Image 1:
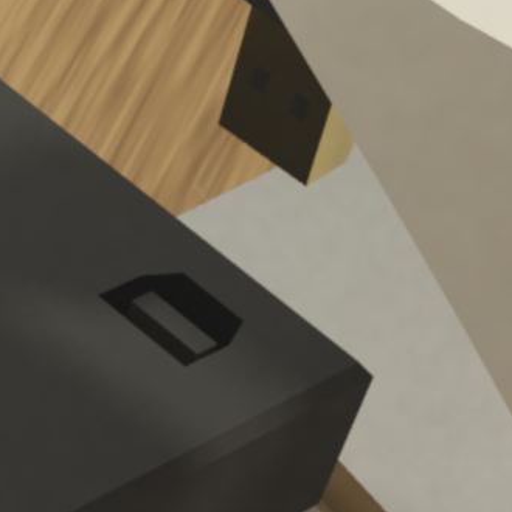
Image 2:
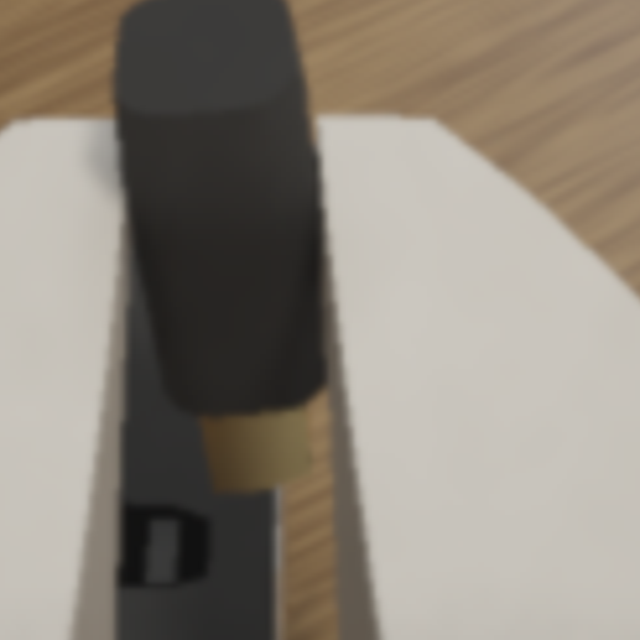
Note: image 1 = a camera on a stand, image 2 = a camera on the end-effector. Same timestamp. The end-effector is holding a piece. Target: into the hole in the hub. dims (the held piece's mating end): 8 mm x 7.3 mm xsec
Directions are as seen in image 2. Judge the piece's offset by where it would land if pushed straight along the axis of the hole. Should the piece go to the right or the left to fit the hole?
It should go to the left.
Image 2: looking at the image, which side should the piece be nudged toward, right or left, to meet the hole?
left
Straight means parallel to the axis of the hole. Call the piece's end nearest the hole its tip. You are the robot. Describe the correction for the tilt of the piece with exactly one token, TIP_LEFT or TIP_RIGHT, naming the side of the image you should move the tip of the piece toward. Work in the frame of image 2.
TIP_LEFT
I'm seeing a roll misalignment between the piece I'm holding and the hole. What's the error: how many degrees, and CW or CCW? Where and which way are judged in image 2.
2.3° CCW
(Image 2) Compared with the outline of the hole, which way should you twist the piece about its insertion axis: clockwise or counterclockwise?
Twist it clockwise.
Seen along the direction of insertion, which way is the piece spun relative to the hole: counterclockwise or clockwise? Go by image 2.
It's spun counterclockwise.
